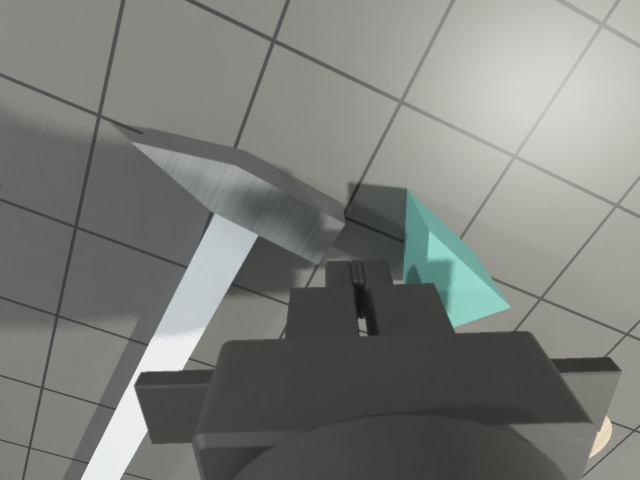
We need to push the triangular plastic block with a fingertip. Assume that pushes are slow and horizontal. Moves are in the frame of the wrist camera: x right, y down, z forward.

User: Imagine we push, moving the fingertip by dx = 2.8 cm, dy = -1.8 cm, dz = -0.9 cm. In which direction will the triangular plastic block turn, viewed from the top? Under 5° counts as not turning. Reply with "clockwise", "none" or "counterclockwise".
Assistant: clockwise

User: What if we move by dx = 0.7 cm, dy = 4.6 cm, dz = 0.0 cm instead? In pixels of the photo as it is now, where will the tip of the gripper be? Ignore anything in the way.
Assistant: (373, 395)

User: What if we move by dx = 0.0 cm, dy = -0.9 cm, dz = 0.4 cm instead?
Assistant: (355, 253)

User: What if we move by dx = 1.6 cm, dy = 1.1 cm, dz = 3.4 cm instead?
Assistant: (384, 295)

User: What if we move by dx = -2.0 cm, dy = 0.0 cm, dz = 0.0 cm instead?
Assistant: (305, 278)

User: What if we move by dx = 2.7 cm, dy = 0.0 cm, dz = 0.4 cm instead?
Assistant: (422, 277)

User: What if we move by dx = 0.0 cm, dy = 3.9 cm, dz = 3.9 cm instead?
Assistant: (349, 351)
